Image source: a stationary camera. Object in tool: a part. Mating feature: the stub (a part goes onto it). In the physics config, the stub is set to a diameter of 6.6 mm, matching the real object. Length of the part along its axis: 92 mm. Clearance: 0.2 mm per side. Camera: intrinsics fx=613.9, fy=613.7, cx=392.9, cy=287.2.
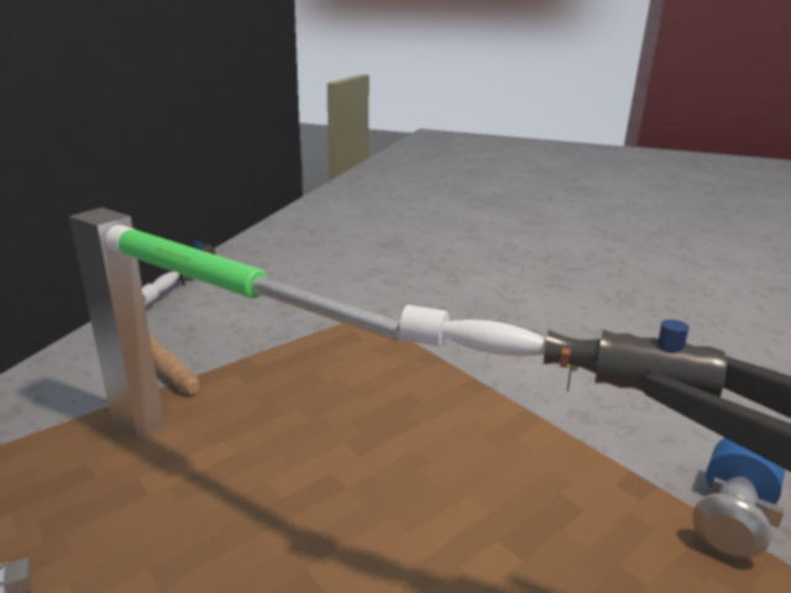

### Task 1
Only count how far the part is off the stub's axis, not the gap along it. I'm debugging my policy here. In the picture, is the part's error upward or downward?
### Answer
Upward
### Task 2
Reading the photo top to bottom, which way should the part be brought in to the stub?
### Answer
Toward the bottom
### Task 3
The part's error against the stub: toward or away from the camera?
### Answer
Toward
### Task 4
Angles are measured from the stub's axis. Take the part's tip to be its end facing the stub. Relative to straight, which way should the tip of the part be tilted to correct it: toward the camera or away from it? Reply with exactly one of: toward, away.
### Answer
away
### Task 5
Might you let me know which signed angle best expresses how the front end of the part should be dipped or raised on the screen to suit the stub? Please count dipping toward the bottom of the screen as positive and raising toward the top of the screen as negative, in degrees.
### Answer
-8°
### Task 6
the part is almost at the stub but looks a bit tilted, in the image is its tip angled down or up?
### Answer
its tip is angled down.
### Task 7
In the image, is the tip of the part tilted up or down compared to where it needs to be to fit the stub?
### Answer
down
